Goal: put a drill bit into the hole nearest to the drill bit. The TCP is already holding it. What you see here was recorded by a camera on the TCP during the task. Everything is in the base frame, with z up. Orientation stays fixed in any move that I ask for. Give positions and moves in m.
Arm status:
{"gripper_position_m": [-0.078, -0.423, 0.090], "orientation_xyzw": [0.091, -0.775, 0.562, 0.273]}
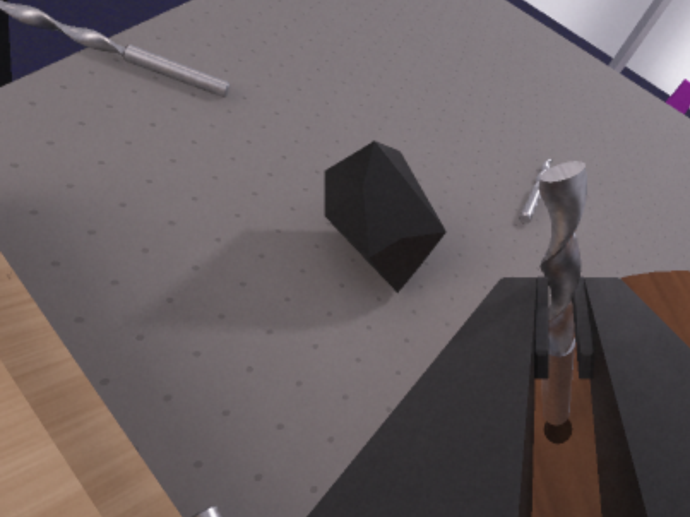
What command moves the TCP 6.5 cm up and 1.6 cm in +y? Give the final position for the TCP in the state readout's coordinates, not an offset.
[-0.078, -0.407, 0.155]
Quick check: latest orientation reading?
[0.091, -0.775, 0.562, 0.273]
